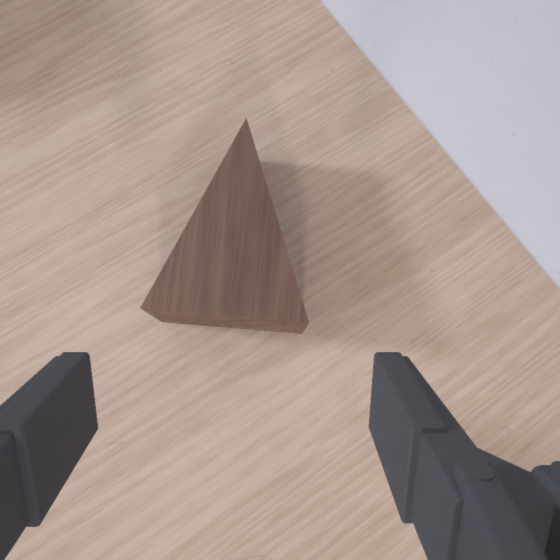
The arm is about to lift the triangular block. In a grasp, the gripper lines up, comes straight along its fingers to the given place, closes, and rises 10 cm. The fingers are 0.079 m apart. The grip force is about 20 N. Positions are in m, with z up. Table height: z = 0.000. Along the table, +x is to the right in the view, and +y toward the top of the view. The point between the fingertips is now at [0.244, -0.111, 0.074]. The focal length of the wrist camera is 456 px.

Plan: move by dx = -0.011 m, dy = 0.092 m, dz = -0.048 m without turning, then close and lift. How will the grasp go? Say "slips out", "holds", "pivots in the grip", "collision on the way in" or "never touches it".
holds

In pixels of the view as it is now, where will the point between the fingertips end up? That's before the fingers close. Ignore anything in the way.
[221, 173]
